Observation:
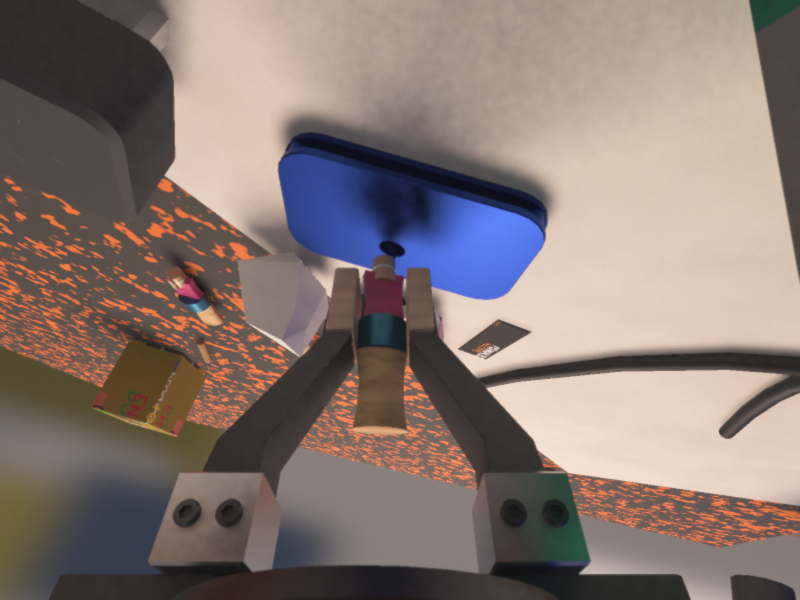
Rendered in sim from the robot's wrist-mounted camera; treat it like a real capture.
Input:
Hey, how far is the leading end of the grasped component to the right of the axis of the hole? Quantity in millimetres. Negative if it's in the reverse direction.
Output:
-1.4
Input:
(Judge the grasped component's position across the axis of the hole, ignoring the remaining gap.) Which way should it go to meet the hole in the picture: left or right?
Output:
Right
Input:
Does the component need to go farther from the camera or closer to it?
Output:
Farther from the camera, by 1.3 mm.
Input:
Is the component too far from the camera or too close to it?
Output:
Too close to the camera, by 1.3 mm.
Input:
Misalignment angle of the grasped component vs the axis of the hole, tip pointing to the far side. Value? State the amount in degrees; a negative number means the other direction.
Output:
+5
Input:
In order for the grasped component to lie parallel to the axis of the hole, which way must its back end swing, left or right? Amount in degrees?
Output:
Left, 14 deg
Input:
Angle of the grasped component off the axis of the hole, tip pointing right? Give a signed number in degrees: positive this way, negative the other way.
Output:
-14
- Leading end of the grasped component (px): (383, 261)
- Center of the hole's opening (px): (392, 249)
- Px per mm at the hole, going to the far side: 1.6
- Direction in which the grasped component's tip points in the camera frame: [0.00, -0.87, 0.49]
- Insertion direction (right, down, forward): [0.25, -0.86, 0.45]
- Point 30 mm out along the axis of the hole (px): (367, 325)
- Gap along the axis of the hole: 6.3 mm
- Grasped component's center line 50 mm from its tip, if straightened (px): (337, 403)
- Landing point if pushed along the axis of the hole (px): (388, 246)
